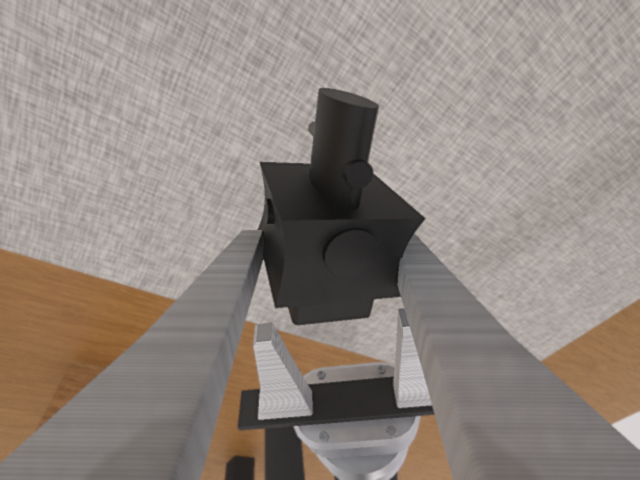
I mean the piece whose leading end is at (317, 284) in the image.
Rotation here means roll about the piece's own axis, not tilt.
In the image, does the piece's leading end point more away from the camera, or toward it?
Away
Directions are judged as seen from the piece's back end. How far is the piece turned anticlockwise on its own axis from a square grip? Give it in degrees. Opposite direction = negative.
+17
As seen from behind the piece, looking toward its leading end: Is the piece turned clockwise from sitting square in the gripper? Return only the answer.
No
